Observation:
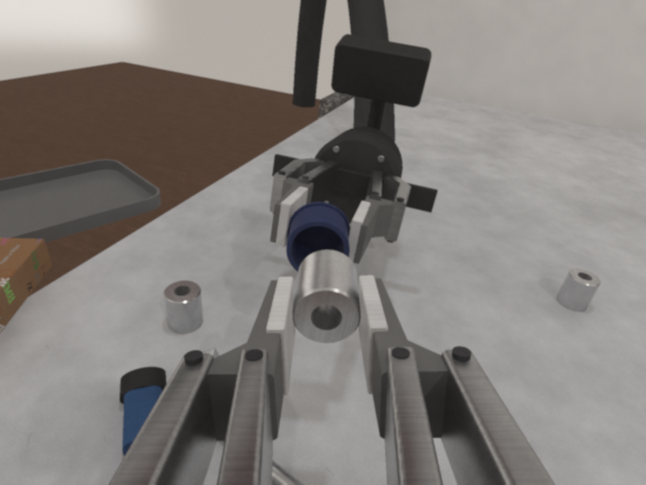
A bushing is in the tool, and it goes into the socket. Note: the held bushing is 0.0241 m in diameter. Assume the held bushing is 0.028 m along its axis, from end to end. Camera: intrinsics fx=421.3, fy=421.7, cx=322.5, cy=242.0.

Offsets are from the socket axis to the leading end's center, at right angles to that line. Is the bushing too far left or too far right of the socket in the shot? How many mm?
Right, 4.5 mm
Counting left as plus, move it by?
4.5 mm
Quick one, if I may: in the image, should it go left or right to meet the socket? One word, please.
left
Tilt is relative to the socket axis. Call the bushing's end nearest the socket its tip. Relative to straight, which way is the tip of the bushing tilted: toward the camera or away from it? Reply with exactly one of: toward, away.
toward
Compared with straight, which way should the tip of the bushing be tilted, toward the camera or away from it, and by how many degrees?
Away from the camera, 4°
